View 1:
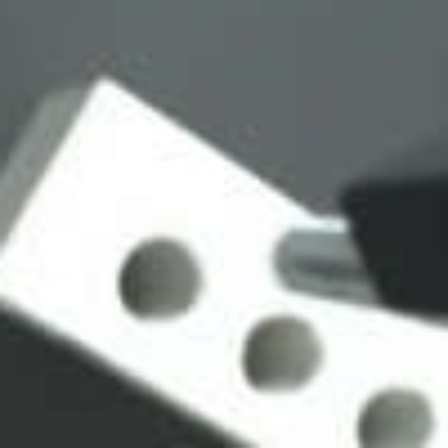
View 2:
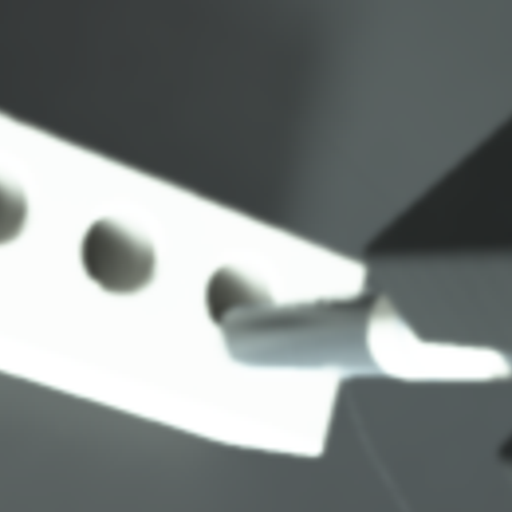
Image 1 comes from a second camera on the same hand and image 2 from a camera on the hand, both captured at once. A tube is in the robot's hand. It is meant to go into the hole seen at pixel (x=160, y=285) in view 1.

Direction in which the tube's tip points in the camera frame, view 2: [-0.43, 0.09, 0.90]
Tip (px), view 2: [243, 340]
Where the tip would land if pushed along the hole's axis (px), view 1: [237, 248]
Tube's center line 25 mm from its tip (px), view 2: [375, 332]
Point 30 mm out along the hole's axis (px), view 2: [370, 279]
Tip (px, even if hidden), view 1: [295, 257]
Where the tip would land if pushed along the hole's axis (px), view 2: [186, 343]
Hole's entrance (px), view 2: [242, 296]
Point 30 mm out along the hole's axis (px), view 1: [265, 311]

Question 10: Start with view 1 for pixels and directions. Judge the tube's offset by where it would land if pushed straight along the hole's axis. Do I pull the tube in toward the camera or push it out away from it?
Pull it in toward the camera, 9.1 mm.

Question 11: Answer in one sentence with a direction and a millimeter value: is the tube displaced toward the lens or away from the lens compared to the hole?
It is displaced 9.1 mm away from the lens.
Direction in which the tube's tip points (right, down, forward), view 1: [-0.21, -0.07, 0.98]
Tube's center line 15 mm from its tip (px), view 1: [357, 266]
